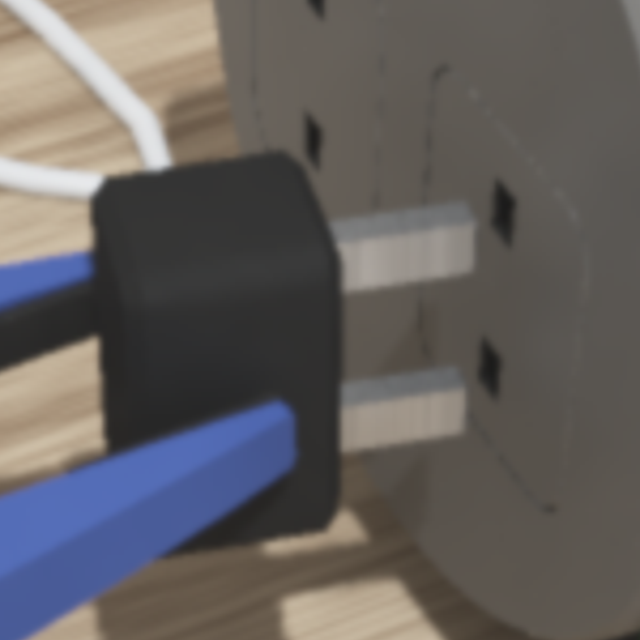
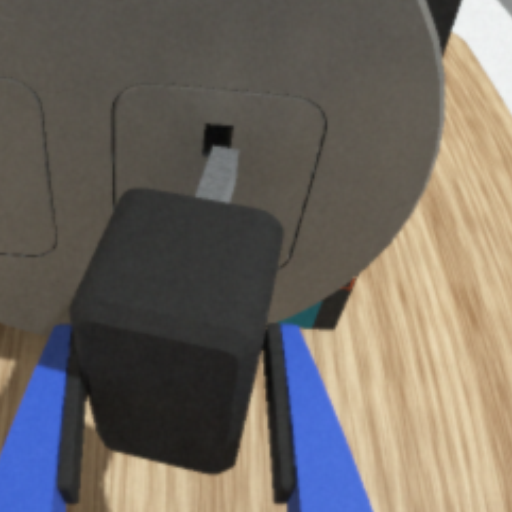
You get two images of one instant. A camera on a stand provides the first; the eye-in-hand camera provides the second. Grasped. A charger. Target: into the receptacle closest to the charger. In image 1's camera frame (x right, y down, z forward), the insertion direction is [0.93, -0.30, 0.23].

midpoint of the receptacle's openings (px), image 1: (496, 293)
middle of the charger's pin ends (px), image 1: (468, 319)
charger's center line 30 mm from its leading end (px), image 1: (194, 361)
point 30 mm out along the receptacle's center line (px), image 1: (242, 371)
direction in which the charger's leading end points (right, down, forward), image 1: [0.98, -0.16, 0.09]
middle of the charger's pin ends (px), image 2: (221, 212)
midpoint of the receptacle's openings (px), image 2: (211, 191)
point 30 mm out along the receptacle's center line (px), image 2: (207, 334)
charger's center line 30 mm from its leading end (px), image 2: (176, 357)
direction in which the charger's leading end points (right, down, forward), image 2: [0.26, -0.75, 0.61]
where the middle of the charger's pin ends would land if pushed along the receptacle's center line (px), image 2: (221, 194)
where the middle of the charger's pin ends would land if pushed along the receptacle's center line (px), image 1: (504, 308)
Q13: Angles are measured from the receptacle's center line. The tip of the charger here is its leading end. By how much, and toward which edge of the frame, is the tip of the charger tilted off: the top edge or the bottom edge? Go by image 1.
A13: 8° toward the bottom edge
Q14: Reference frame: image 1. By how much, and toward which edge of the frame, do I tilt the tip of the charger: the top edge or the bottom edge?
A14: 8° toward the top edge
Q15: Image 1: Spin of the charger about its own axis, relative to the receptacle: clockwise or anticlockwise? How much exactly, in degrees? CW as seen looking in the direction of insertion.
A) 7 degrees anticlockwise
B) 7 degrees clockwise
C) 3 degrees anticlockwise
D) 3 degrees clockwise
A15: C
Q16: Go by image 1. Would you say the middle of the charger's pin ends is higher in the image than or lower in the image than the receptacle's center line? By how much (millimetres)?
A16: lower, 1.8 mm
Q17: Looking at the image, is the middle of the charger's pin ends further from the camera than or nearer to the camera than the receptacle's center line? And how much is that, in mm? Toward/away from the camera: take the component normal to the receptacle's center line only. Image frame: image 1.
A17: nearer, 1.0 mm
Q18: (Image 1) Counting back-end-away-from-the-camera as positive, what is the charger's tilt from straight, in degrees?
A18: 8 degrees
